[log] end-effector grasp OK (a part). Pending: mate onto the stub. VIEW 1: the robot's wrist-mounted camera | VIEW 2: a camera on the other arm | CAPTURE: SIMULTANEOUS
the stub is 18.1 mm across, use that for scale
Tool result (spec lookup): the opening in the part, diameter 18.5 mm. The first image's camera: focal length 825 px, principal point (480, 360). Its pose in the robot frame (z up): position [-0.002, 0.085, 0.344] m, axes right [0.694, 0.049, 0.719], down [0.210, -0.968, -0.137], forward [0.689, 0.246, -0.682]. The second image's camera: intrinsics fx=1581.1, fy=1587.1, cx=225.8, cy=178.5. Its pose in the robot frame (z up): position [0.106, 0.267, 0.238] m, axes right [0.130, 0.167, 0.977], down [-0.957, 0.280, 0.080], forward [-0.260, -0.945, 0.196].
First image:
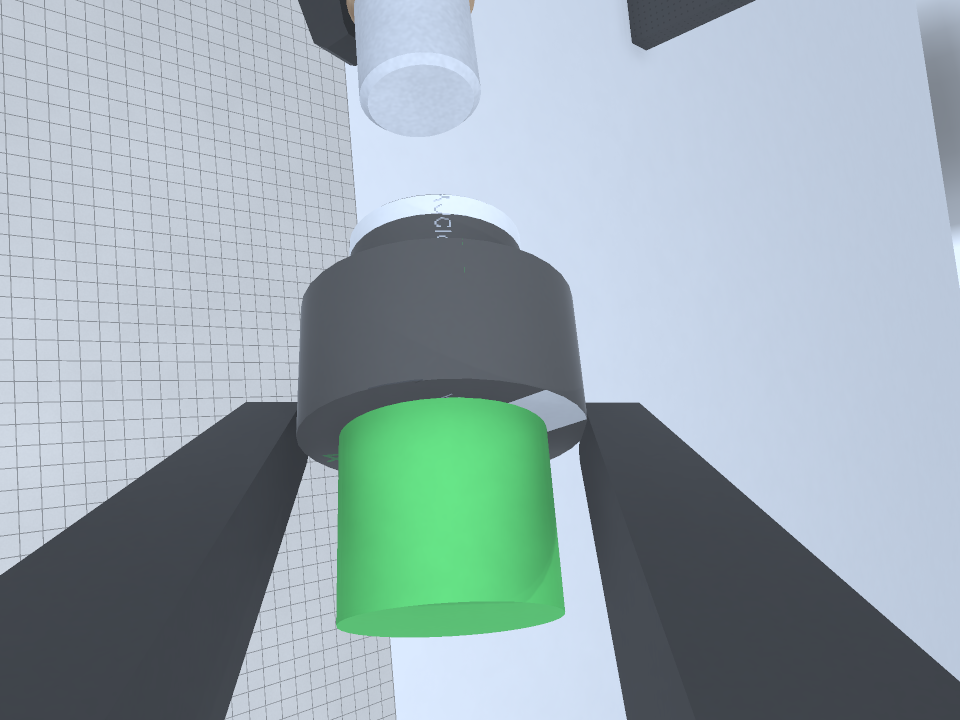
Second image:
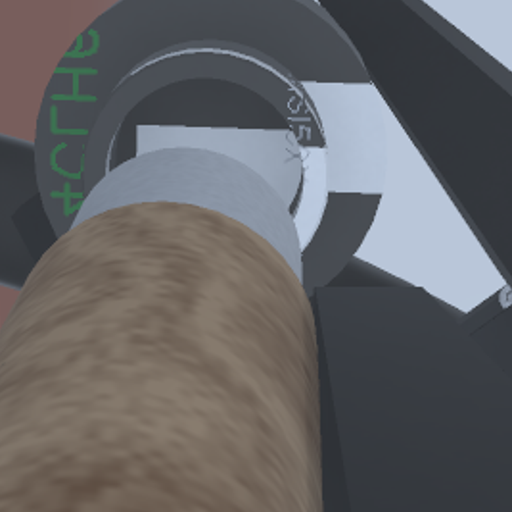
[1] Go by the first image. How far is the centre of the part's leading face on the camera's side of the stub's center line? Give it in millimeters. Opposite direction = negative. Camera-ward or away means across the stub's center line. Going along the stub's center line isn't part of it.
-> 0
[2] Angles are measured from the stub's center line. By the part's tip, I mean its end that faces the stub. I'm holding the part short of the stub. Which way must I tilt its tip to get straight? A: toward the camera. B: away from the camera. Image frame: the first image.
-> A
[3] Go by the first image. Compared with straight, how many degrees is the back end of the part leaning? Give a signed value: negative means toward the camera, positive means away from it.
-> -3°
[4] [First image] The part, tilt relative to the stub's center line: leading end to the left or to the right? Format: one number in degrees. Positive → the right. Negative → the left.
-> 3
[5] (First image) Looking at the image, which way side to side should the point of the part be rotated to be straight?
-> Left
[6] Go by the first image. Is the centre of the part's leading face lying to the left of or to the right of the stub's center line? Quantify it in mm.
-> 0 mm
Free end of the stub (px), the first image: (421, 103)
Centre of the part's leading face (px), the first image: (435, 244)
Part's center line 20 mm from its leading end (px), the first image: (441, 377)
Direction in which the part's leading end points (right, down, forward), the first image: [-0.06, -0.90, 0.43]
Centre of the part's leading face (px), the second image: (204, 176)
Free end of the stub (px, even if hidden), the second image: (185, 256)
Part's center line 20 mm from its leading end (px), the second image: (214, 140)
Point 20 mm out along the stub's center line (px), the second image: (201, 189)
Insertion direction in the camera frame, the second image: [-0.05, 0.26, -0.97]
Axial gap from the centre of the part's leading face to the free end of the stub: 24 mm
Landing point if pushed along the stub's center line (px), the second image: (186, 257)
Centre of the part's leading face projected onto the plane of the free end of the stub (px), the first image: (421, 102)
